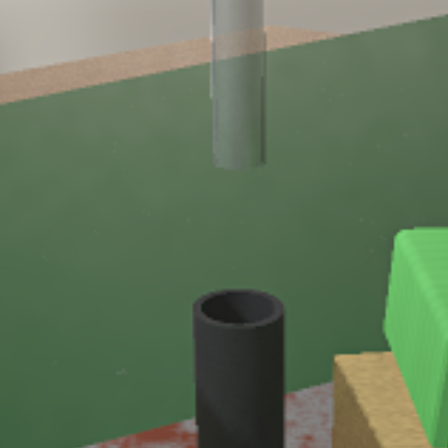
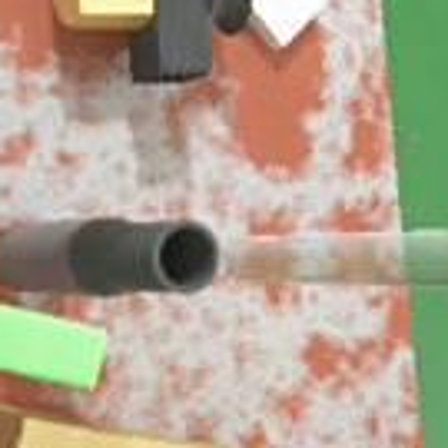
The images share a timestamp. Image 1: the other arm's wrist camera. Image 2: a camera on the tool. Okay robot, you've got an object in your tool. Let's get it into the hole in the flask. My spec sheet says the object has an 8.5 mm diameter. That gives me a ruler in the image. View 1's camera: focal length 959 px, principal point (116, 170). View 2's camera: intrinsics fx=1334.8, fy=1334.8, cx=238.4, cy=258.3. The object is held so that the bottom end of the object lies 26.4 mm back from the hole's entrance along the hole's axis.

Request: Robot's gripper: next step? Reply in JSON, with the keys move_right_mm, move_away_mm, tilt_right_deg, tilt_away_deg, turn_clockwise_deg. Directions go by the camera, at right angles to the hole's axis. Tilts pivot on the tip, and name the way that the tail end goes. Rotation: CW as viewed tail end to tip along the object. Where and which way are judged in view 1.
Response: {"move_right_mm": -0.7, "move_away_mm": 0.6, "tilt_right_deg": 0, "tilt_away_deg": 0, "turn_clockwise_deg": 0}
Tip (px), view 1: (239, 162)
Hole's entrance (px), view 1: (238, 307)
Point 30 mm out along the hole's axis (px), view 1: (235, 140)
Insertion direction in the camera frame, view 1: [0.05, 0.96, 0.29]
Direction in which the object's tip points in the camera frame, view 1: [0.05, 0.96, 0.29]
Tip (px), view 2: (243, 258)
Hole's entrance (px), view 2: (187, 257)
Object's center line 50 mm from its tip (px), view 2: (391, 258)
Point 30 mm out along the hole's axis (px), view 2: (255, 256)
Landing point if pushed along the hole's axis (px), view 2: (183, 258)
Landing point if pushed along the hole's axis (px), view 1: (241, 308)
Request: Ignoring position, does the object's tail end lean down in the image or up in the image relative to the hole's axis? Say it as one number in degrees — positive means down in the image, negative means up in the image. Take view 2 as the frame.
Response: 0
